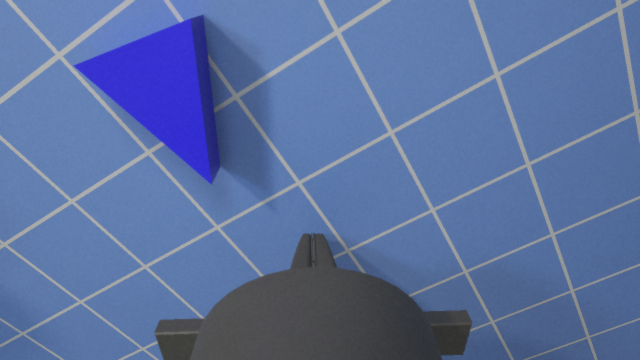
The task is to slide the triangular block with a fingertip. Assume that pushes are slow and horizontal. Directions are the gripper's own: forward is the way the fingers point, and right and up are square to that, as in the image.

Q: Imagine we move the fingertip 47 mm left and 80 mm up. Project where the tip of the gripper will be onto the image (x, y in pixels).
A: [178, 70]

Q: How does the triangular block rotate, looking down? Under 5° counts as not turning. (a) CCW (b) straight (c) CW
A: b
